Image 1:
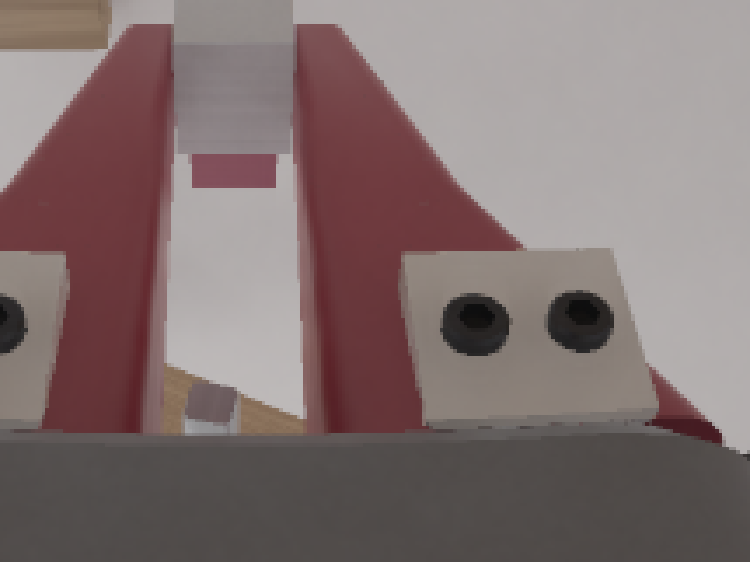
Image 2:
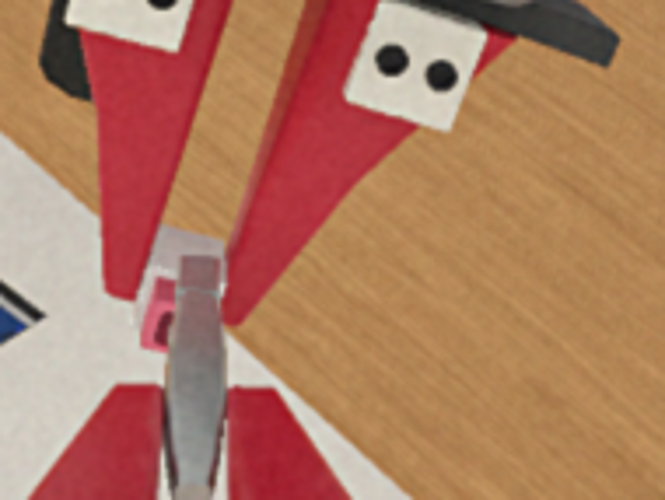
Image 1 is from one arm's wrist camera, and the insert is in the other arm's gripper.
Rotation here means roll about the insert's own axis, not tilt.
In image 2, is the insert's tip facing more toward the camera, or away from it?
away
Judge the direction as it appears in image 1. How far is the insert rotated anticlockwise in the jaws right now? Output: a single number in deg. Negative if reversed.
3
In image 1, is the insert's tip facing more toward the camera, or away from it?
toward
